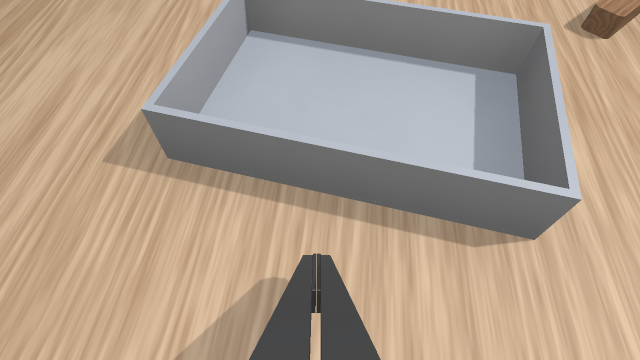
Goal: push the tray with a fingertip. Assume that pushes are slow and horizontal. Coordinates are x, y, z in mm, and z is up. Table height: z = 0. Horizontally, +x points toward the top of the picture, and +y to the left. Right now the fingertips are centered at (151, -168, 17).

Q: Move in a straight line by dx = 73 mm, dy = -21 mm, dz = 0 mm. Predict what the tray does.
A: It slides along with almost no turn.
